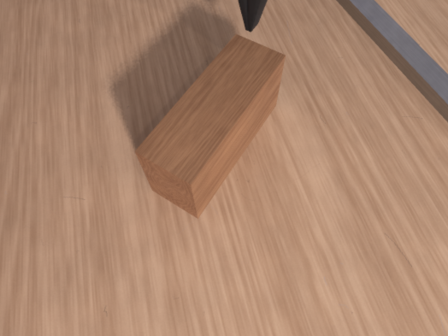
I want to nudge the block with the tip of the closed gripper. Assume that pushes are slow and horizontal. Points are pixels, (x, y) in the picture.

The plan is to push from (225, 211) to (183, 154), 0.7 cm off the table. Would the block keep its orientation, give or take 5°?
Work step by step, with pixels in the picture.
In the picture, it goes mostly up.
The center of mass is at (217, 124). Projected to the push's height, it's at (218, 140).
The push's line passes left of the center of mass.
Pushing up, left of the center of mass, turns it clockwise.
Answer: No.
